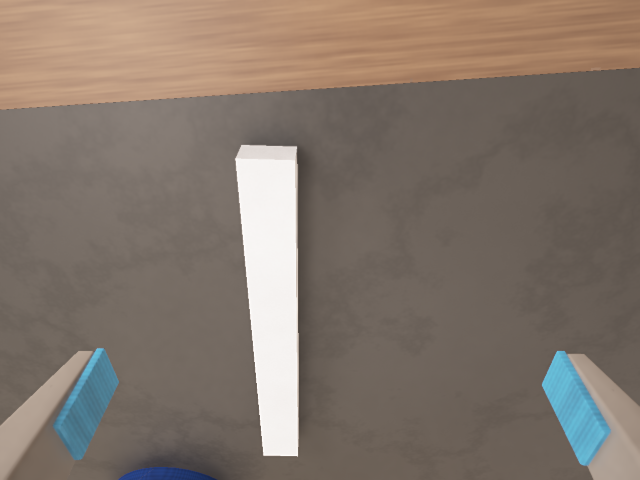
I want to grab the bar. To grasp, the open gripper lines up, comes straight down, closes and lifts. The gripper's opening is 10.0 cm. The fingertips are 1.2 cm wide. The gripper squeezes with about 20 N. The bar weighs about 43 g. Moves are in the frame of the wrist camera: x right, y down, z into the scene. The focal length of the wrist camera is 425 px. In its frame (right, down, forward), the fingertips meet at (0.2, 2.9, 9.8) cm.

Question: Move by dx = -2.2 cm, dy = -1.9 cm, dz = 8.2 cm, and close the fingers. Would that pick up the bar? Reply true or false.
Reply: true

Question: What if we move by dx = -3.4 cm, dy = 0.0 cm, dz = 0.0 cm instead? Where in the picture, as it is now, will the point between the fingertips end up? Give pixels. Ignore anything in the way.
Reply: (181, 366)
